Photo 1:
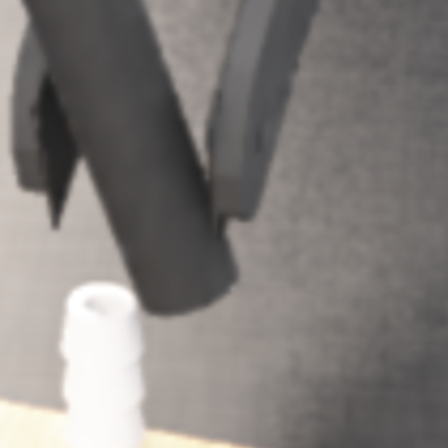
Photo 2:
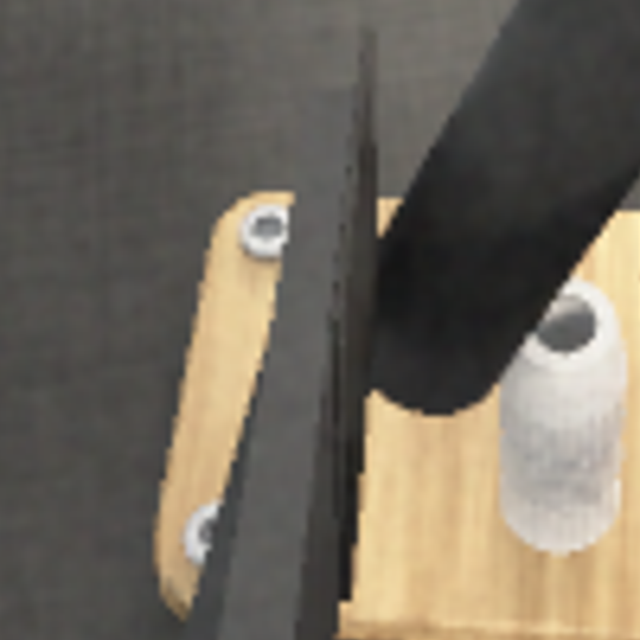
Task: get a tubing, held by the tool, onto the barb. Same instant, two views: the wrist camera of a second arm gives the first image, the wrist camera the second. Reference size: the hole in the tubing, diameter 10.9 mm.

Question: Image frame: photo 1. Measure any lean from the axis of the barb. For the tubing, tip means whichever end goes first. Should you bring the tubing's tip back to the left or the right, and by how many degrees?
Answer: The left, 19°
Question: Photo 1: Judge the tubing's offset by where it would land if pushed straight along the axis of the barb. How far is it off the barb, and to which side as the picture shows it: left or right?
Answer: 11.0 mm to the right
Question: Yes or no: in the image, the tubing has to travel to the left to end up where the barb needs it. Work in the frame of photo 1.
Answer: Yes
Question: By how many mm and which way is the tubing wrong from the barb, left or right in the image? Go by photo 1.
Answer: 11.0 mm right
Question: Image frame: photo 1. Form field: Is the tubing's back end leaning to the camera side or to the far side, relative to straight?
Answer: The back end leans 5° to the far side.
